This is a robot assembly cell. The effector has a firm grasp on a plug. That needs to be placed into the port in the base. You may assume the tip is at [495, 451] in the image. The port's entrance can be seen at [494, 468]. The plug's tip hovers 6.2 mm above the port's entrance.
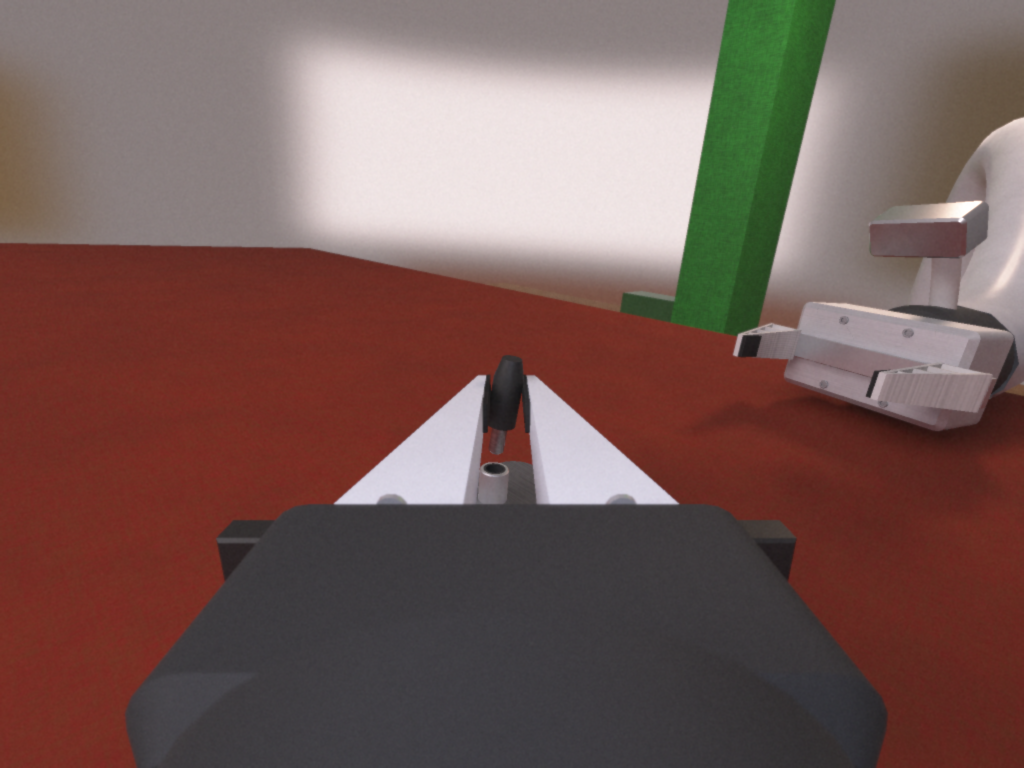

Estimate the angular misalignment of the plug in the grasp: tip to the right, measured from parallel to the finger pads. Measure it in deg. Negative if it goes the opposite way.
-10

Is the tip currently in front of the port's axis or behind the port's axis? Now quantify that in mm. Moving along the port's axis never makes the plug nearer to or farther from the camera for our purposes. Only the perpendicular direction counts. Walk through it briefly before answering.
Tip at [495, 451], port at [494, 468]
Gap along the axis ≈ 6.2 mm
Pushed straight in, it lands at [494, 467]
Its miss has a component of 1.2 px away from the viewer
Scale that way ≈ 1.33 px/mm
Offset = 1.2 / 1.33 = 0.9 mm
=> behind, 0.9 mm

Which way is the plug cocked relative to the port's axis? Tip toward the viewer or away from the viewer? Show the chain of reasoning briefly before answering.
If it were straight, the plug would be seen about 64° from end-on
It's seen about 62° from end-on
Its rear end leans 64 - 62 = 2° toward the viewer, so its tip points away from the viewer
=> away
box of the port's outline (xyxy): [485, 464, 503, 472]
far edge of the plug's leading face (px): [495, 449]
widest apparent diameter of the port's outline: 17 px
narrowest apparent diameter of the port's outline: 8 px
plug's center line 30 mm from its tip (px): [509, 372]
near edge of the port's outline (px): [494, 472]
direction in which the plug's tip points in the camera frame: [-0.17, 0.92, 0.35]
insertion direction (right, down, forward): [-0.07, 0.95, 0.32]
